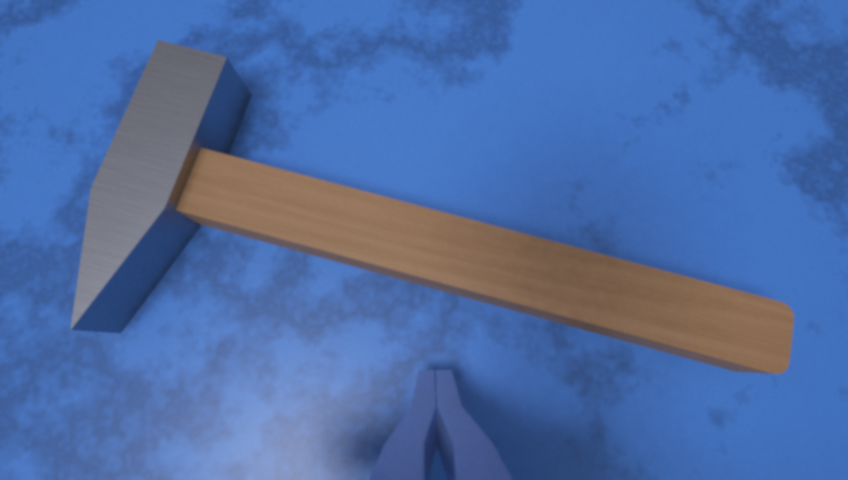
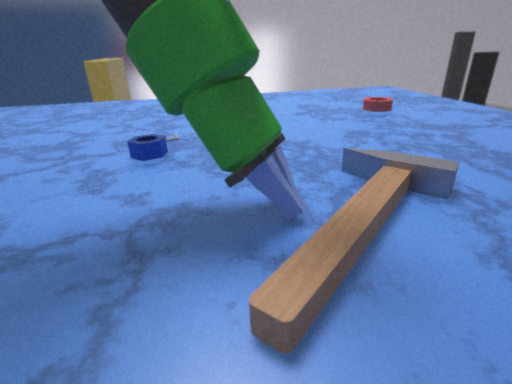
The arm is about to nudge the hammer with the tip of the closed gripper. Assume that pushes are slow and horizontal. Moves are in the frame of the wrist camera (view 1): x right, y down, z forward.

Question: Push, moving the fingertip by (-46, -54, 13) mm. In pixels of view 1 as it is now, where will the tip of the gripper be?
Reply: (299, 222)

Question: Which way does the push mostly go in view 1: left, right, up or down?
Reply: up

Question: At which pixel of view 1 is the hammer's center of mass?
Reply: (202, 177)

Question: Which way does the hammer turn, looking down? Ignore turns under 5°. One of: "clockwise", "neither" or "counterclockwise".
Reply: counterclockwise
